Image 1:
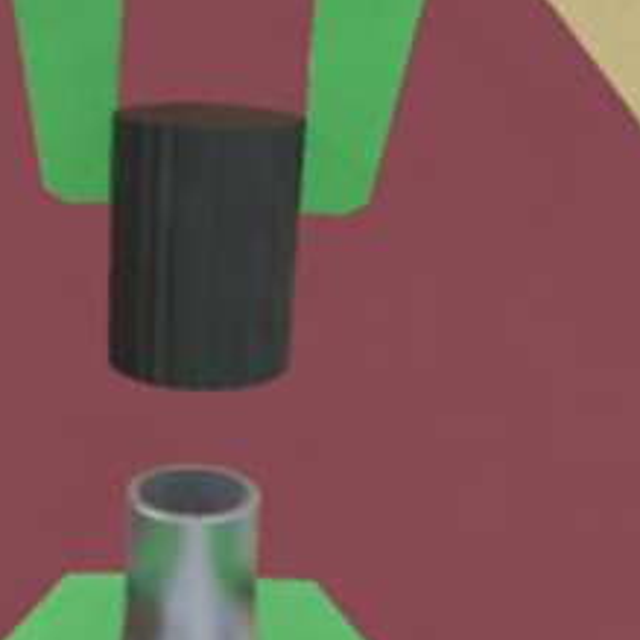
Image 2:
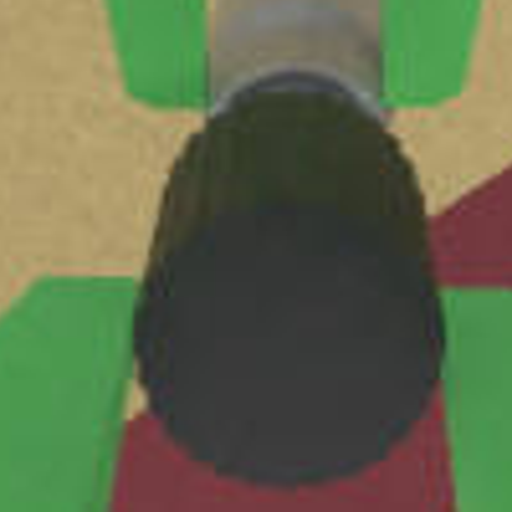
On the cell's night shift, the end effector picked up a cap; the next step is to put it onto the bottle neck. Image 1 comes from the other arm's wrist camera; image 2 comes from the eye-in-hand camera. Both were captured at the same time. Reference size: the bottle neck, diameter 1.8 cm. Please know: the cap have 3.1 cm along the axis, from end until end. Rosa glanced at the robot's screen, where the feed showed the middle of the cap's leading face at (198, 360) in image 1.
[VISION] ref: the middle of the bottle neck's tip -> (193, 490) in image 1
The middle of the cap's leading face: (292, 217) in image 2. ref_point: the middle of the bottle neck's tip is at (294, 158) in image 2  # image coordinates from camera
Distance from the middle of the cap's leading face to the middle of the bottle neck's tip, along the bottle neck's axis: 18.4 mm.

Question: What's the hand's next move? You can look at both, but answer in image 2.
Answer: It's lined up and straight, so guide it straight on.
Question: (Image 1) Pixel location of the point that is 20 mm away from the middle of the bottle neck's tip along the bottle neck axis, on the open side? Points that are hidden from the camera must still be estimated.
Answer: (198, 347)
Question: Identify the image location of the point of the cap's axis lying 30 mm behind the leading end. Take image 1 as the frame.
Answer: (208, 126)
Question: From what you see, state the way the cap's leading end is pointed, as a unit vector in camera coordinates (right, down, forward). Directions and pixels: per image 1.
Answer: [-0.07, 0.86, 0.51]
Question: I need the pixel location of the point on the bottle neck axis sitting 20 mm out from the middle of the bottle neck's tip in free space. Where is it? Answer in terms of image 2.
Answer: (292, 223)
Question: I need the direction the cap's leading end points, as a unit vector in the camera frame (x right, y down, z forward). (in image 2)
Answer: [-0.06, -0.39, 0.92]
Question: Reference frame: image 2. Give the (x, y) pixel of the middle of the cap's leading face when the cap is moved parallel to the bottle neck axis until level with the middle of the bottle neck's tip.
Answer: (294, 158)
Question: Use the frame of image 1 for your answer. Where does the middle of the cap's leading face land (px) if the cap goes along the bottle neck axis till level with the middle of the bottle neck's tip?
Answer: (193, 490)
